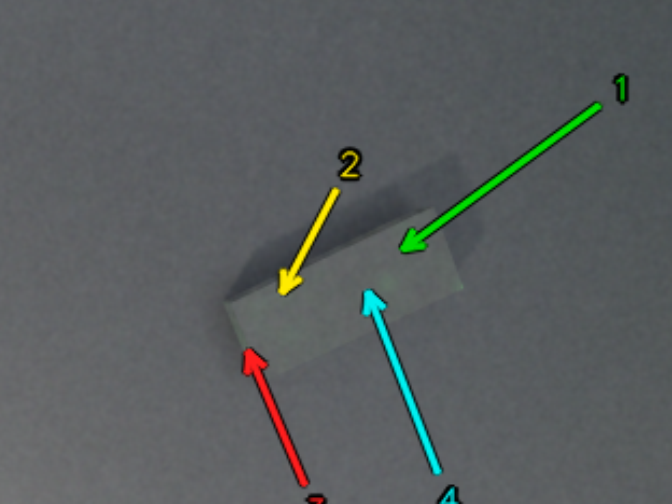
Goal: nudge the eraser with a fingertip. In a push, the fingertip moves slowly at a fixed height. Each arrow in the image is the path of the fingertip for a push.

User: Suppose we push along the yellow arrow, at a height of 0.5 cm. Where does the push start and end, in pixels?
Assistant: From (335, 191) to (283, 290)

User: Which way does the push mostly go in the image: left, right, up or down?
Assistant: down

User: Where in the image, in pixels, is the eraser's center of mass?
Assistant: (340, 295)

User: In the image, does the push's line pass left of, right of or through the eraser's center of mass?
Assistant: Left of it

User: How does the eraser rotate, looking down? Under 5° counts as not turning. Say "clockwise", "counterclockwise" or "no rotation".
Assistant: counterclockwise
